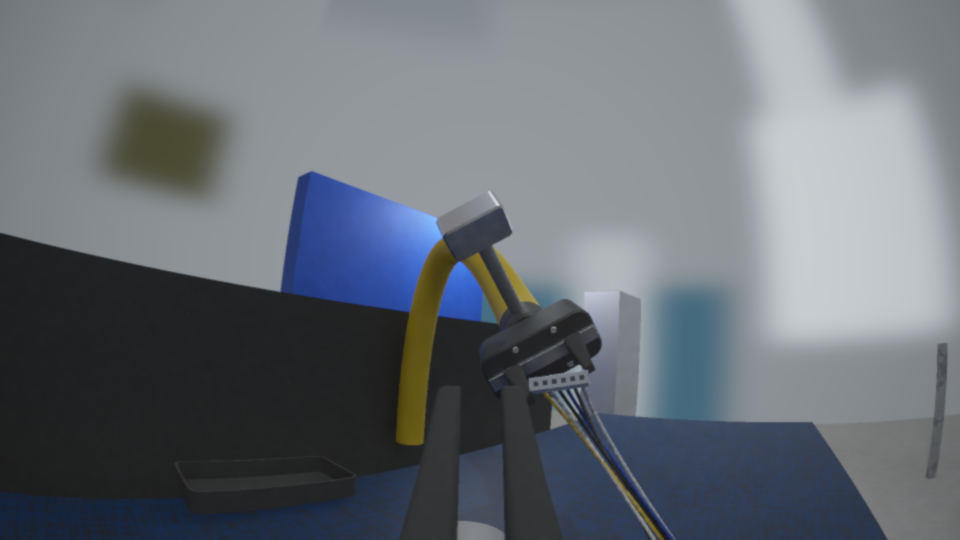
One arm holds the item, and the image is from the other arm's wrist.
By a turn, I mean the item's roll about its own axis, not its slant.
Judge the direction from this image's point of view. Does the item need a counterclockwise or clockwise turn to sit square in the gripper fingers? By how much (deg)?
20.6° counterclockwise
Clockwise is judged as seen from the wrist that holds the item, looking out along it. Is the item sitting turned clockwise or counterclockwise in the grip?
counterclockwise
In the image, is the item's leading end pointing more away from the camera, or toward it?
toward
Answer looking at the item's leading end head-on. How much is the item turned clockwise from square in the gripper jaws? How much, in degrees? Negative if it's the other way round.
20.6
